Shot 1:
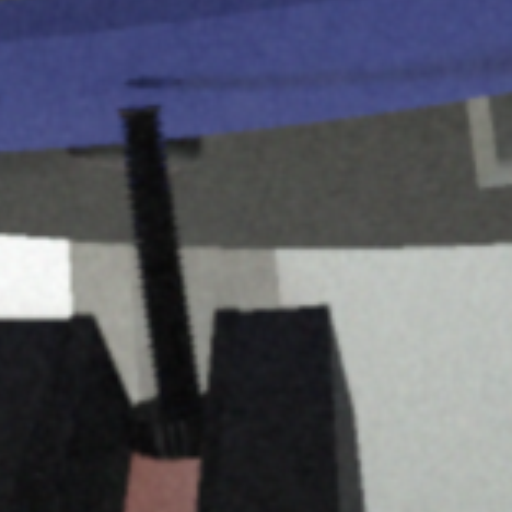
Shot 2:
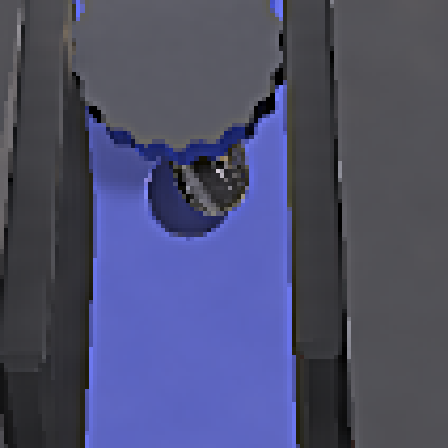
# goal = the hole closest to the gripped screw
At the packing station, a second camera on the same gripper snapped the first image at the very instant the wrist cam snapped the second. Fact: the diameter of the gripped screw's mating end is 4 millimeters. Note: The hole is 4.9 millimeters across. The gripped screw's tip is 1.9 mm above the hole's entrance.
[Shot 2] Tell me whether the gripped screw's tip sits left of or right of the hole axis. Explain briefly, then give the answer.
Tip at (214, 180), hole at (188, 193)
Gap along the axis ≈ 1.9 mm
Pushed straight in, it lands at (215, 179)
Its miss has a component of 26.5 px right
Scale that way ≈ 18.29 px/mm
Offset = 26.5 / 18.29 = 1.4 mm
Answer: Right

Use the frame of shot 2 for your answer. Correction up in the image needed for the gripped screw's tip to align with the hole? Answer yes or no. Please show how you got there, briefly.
Tip at (214, 180), hole at (188, 193)
Gap along the axis ≈ 1.9 mm
Pushed straight in, it lands at (215, 179)
Its miss has a component of 13.9 px up in the image
Scale that way ≈ 18.29 px/mm
Offset = 13.9 / 18.29 = 0.8 mm
Answer: No

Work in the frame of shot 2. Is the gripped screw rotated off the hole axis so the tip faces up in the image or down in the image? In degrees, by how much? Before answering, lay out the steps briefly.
Tip at (214, 180)
20 mm back along its center line: (190, 94)
If it were straight, that would be at (198, 193)
The difference has a component of 98.9 px up in the image
At about 21.08 px/mm, that's 98.9 / 21.08 = 4.7 mm
Its rear end leans asin(4.7 / 20) = 14° that way, so its tip points down in the image
Answer: Down, 14°

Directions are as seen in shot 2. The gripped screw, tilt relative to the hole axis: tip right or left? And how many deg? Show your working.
Tip at (214, 180)
20 mm back along its center line: (190, 94)
If it were straight, that would be at (198, 193)
The difference has a component of 9.1 px left
At about 21.08 px/mm, that's 9.1 / 21.08 = 0.4 mm
Its rear end leans asin(0.4 / 20) = 1° that way, so its tip points right
Answer: Right, 1°
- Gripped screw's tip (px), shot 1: (139, 107)
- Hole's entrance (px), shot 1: (153, 82)
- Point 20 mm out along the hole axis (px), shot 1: (169, 323)
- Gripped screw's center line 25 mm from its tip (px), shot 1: (179, 393)
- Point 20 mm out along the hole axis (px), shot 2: (170, 207)
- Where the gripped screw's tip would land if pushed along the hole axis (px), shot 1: (138, 85)

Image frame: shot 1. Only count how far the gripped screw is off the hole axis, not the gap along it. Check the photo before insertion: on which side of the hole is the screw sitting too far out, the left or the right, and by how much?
The left, 1.3 mm

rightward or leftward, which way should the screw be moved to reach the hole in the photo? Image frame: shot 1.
rightward

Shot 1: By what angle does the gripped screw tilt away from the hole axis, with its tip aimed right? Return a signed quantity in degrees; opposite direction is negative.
-4
